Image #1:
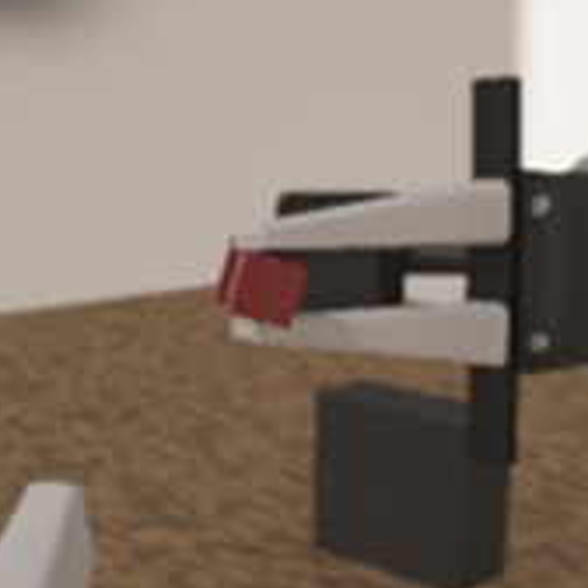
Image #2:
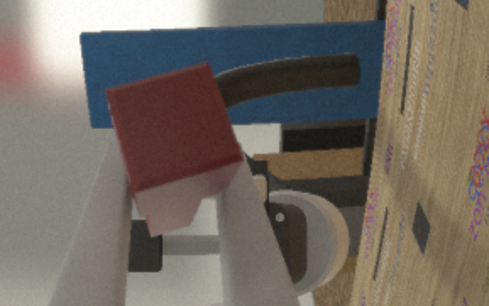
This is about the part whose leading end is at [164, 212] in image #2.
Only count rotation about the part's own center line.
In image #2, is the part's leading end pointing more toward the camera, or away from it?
Away
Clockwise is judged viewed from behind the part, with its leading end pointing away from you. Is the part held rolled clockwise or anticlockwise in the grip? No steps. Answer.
Anticlockwise
